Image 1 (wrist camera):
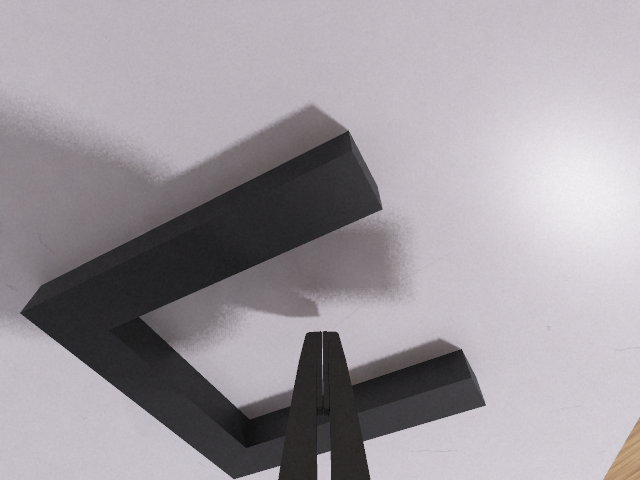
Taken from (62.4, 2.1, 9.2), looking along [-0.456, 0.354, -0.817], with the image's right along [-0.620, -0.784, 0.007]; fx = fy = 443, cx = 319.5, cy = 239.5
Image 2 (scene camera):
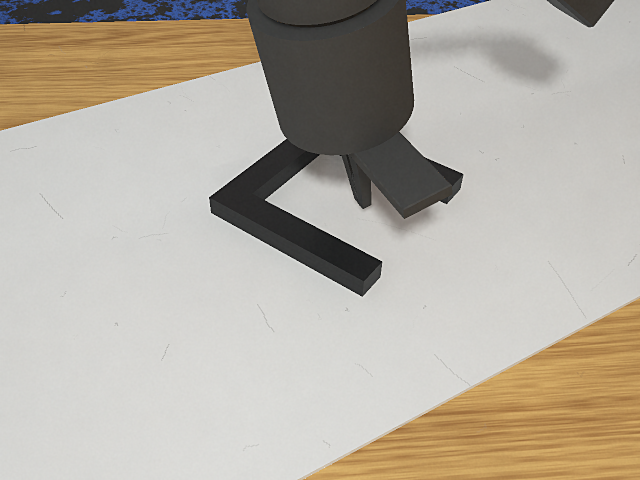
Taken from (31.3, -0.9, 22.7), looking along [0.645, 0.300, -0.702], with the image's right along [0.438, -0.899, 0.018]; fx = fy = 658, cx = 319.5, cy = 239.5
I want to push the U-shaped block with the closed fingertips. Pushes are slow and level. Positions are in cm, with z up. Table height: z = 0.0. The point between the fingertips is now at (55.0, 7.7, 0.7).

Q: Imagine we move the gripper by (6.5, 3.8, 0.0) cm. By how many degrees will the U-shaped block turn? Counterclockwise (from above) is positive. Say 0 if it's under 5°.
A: 16

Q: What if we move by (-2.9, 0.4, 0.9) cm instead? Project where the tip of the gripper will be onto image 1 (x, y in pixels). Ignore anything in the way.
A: (373, 418)
